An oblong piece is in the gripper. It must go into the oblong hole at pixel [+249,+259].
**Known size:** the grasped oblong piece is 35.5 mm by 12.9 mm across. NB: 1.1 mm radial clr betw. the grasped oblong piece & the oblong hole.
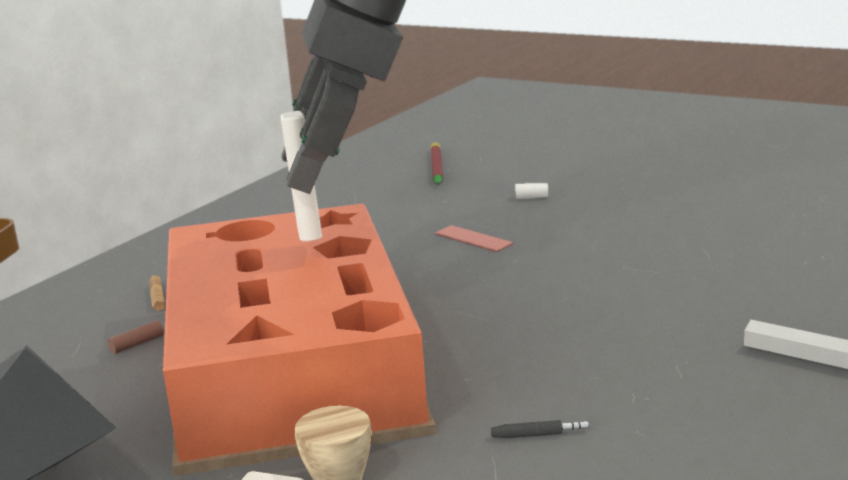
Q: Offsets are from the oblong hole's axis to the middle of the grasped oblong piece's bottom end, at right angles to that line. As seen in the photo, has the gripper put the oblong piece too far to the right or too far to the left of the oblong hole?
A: It has put it too far to the right.
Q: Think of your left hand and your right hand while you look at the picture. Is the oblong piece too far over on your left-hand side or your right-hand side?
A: It's too far over on the right-hand side.
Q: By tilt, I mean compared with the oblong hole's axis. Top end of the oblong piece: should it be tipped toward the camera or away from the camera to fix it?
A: toward
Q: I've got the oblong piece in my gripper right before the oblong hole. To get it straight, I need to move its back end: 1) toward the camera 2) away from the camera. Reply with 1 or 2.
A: 1
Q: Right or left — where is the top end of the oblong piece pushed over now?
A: It is pushed over to the left.
